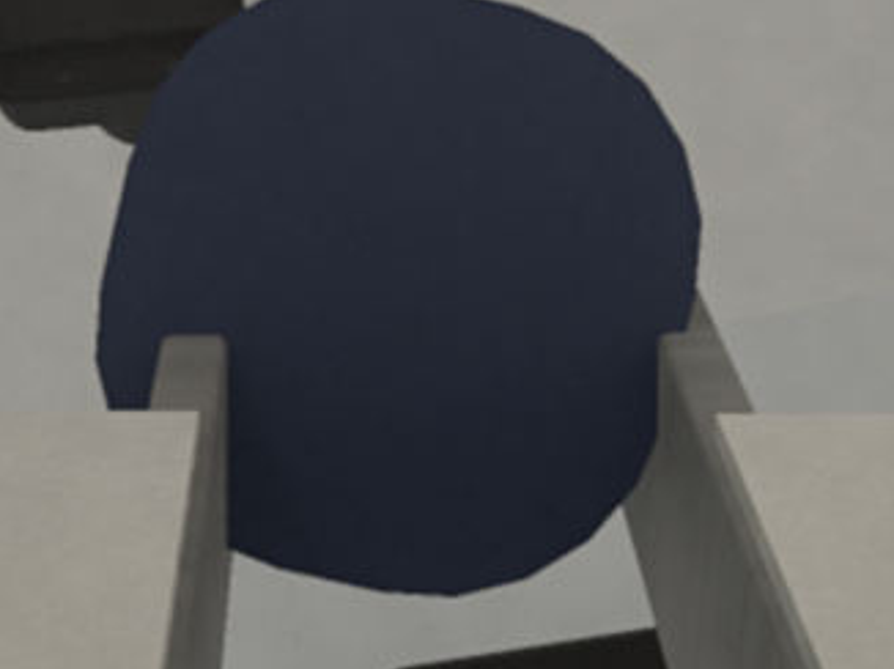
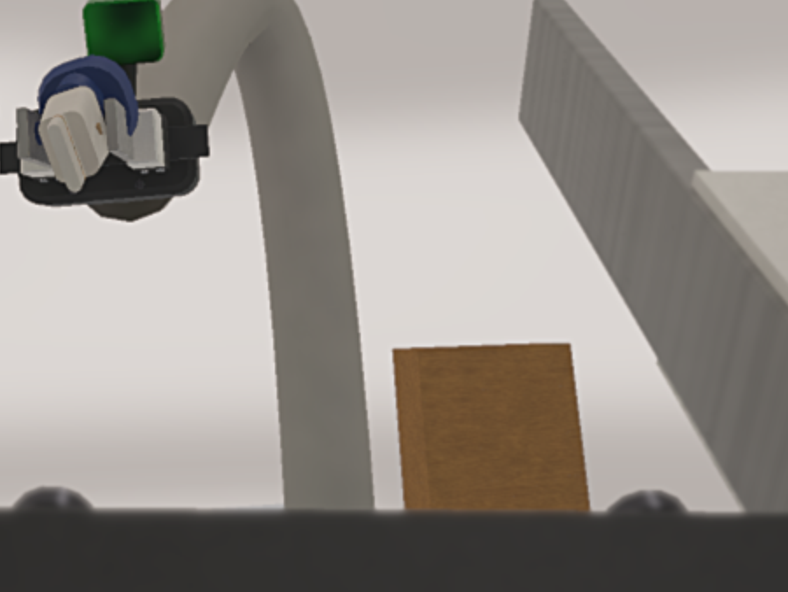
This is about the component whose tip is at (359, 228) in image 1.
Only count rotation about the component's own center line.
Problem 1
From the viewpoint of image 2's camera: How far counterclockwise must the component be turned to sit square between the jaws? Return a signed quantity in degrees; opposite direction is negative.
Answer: -12.9
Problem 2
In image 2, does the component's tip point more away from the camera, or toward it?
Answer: toward
